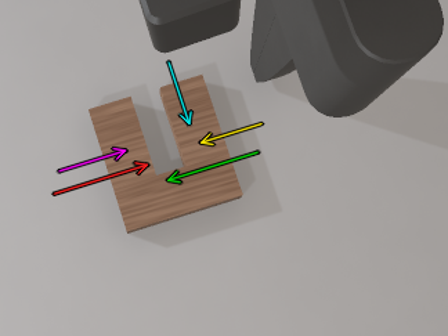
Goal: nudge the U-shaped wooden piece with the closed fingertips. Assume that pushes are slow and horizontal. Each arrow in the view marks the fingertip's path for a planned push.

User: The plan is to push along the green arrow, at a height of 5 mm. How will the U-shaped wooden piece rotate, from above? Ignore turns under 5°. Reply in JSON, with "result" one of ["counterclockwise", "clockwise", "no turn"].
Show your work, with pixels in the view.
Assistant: The push goes from [258, 152] to [168, 180].
In the view, it goes mostly left.
The center of mass is at [166, 158].
The push's line passes below the center of mass.
Pushing left, below the center of mass, turns it clockwise.
Answer: {"result": "clockwise"}
